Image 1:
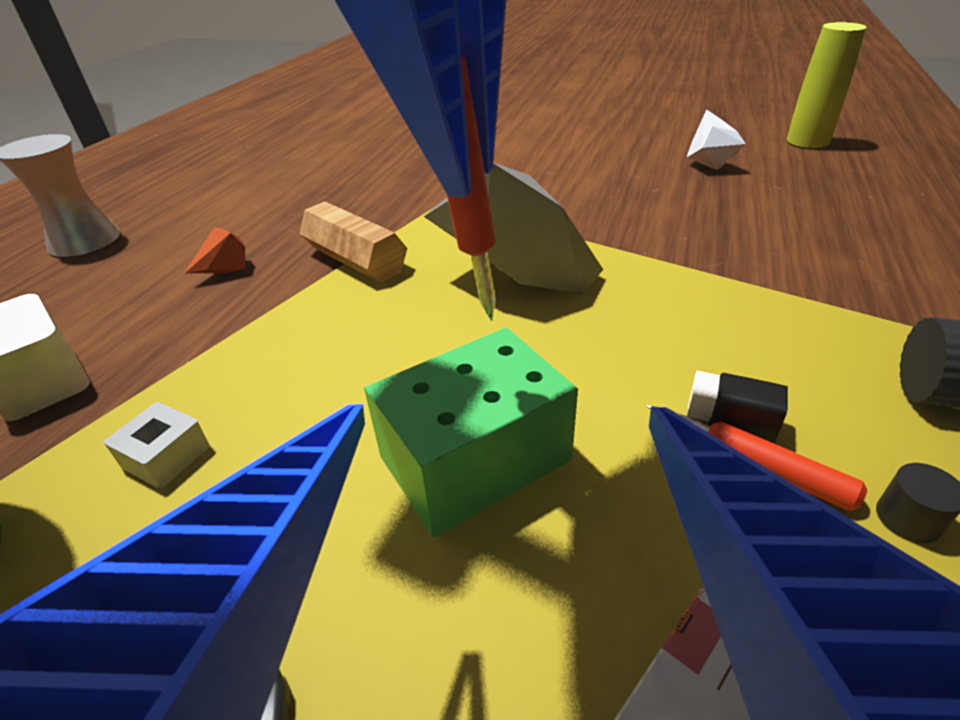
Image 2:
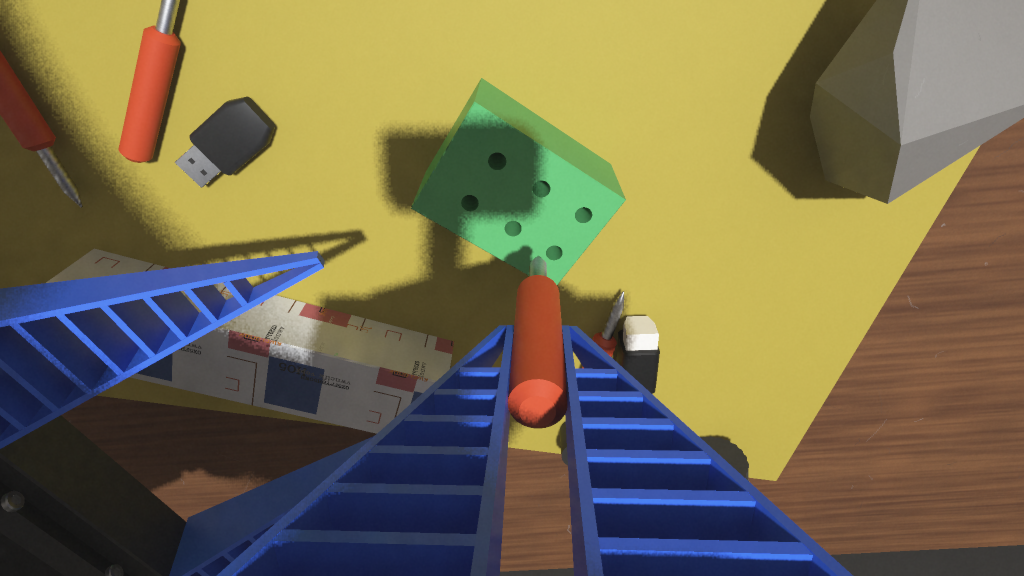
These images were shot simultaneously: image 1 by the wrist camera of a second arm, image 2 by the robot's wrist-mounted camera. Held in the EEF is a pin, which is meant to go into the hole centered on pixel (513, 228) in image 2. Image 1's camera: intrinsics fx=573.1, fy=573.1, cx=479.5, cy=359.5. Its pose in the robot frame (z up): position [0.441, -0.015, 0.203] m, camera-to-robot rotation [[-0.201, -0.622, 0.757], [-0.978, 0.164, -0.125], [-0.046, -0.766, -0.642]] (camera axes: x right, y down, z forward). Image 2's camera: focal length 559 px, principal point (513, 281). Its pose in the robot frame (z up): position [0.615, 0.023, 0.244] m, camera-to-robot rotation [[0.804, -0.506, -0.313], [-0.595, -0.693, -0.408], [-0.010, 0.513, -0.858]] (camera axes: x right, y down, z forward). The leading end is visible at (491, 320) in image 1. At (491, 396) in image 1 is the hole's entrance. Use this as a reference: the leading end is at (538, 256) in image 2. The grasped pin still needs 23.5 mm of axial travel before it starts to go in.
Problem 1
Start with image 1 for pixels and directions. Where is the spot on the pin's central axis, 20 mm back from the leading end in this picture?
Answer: (480, 260)
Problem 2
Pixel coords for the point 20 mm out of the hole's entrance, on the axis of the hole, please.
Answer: (489, 346)
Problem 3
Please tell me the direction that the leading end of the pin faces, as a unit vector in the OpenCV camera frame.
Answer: [0.17, 0.77, 0.62]
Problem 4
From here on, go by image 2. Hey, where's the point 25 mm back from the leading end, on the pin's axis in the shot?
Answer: (538, 294)
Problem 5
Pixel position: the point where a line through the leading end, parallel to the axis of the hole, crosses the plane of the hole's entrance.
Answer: (536, 221)
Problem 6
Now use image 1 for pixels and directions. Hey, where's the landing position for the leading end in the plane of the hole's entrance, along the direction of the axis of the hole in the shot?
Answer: (494, 379)
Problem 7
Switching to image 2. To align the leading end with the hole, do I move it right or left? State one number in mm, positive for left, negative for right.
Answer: 7
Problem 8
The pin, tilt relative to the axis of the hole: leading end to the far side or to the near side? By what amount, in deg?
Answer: 7° to the far side
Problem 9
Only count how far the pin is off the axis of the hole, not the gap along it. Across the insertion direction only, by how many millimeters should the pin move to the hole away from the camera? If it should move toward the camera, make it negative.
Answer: +2 mm
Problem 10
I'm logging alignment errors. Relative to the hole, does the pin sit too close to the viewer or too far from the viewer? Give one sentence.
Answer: It sits too close to the viewer.
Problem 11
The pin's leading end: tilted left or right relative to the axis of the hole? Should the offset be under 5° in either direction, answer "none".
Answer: none
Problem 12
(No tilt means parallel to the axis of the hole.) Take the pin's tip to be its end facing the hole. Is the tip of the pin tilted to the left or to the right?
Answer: The tip is tilted to the right.
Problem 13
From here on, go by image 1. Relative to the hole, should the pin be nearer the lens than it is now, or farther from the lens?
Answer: Nearer
